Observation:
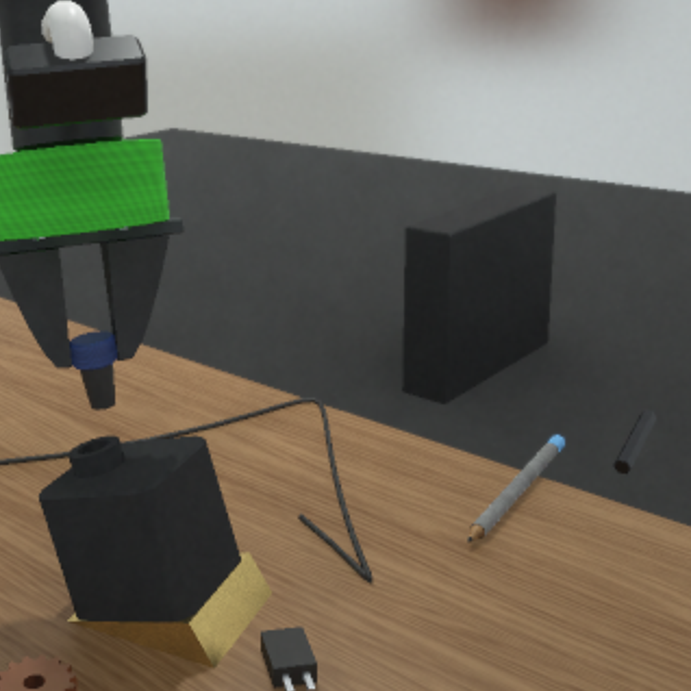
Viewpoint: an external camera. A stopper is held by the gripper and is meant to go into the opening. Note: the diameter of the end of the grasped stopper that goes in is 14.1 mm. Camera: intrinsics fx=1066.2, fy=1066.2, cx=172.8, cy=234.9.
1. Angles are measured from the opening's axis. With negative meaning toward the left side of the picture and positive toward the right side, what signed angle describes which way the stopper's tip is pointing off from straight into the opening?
-6°
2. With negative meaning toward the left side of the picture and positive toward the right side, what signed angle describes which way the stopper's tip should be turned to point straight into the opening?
+6°
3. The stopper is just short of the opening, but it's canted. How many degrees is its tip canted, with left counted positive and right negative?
+6°
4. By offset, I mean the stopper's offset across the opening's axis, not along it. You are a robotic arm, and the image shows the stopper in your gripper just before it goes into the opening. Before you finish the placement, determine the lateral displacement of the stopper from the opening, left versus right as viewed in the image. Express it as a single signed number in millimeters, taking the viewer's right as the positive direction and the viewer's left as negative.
+9 mm
